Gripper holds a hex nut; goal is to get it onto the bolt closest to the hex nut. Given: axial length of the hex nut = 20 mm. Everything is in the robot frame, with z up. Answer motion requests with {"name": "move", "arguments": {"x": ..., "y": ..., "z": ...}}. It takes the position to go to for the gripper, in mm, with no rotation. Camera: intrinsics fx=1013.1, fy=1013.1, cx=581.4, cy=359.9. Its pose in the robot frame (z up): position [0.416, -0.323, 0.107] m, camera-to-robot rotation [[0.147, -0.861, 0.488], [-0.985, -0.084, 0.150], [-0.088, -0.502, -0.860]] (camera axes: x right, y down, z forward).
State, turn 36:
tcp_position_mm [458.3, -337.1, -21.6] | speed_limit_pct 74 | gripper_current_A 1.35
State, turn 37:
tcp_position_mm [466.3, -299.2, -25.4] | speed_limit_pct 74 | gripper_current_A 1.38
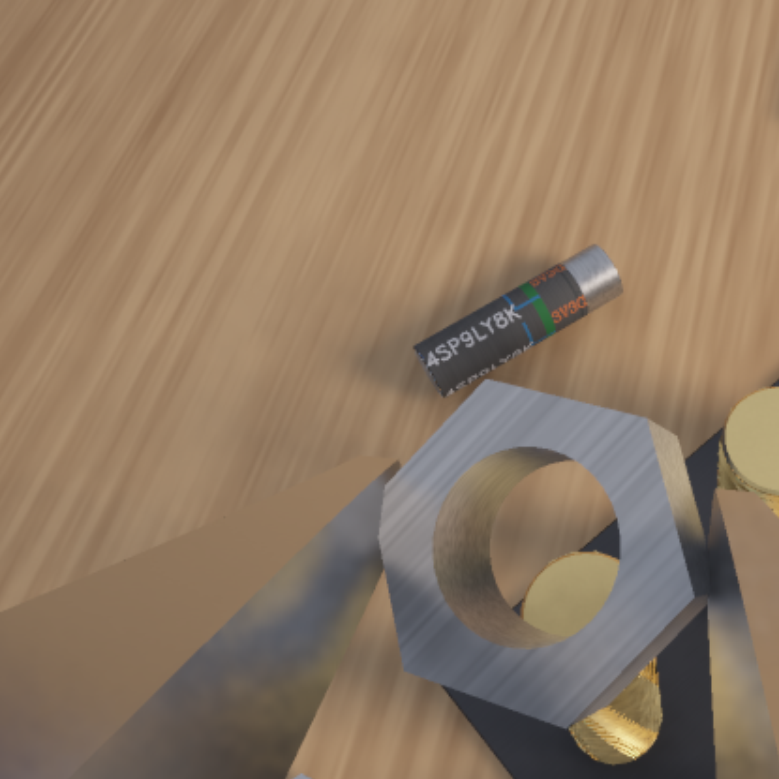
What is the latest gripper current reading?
1.38 A

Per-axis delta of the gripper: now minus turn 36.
[8.0, 37.9, -3.8]

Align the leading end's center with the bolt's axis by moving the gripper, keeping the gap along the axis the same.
{"name": "move", "arguments": {"x": 467.4, "y": -297.8, "z": -25.4}}
